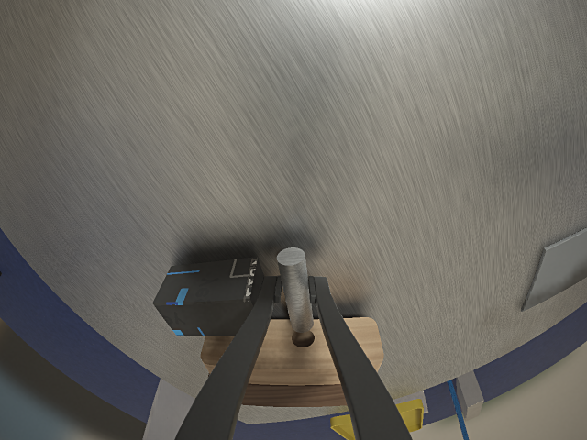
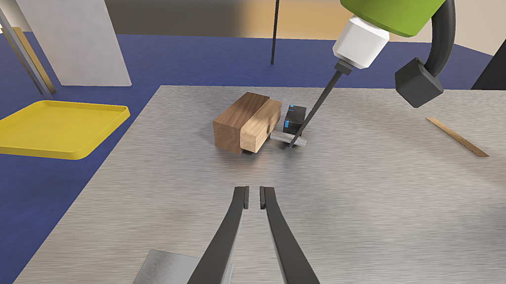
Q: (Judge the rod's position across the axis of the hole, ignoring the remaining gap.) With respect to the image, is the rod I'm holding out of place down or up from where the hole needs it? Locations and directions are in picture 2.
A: down
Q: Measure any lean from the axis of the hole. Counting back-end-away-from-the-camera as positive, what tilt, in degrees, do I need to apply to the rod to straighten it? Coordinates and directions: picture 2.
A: -5 degrees
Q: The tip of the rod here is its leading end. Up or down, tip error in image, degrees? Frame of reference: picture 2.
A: Down 2°
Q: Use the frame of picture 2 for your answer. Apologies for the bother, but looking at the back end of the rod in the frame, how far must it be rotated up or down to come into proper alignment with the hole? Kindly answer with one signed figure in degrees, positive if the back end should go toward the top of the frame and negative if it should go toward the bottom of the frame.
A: -2°
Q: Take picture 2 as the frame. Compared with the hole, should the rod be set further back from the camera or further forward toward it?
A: Further forward
